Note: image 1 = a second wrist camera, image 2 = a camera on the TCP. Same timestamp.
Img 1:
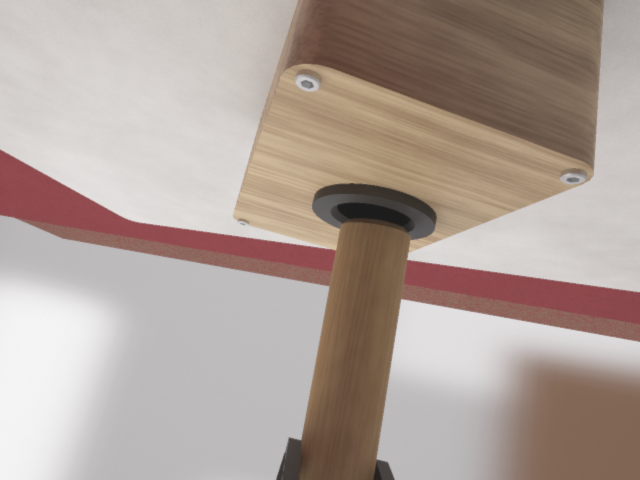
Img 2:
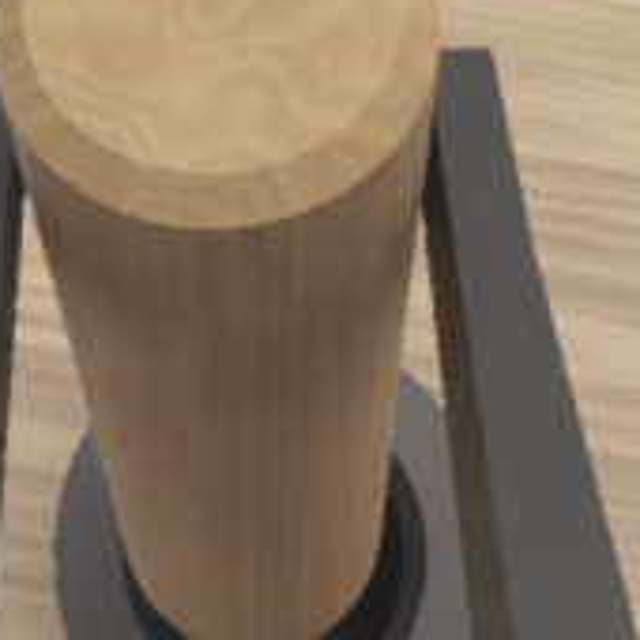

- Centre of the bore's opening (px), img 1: [372, 219]
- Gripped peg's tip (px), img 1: [376, 226]
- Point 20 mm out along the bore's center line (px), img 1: [361, 275]
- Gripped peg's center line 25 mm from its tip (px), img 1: [364, 297]
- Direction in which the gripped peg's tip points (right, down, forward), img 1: [0.19, -0.97, 0.18]
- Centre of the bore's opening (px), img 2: [274, 544]
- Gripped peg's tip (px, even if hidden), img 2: [251, 517]
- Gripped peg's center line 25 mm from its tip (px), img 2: [245, 432]
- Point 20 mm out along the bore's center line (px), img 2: [280, 503]
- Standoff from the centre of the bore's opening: 1.5 mm
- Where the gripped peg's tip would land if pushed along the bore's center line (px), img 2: [251, 520]
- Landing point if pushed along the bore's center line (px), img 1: [376, 222]
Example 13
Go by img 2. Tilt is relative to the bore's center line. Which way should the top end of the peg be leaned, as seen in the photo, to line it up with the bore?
Right
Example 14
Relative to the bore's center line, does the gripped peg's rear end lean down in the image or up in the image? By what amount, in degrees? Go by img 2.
5.4° up
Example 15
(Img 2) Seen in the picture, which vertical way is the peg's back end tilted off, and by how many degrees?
Up, 5.4°
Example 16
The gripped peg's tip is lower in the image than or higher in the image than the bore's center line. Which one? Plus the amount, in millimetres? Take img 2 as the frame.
2.1 mm higher
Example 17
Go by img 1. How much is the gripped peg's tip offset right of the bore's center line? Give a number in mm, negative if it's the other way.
1.9
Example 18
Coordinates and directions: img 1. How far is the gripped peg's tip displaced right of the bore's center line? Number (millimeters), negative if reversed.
1.9
